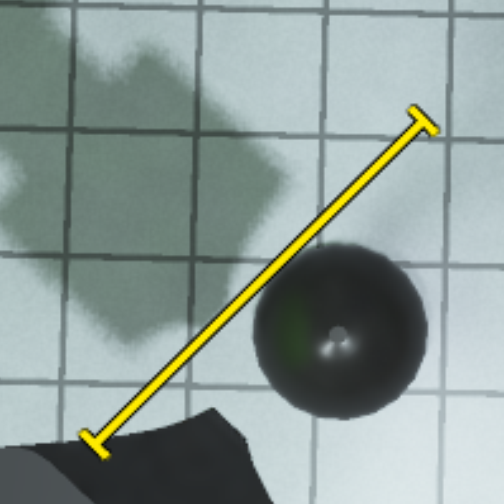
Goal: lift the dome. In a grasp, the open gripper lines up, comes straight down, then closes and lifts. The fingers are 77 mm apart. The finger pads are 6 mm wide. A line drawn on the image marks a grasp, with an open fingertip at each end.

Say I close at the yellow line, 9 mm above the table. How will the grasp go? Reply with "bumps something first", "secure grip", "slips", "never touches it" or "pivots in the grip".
never touches it
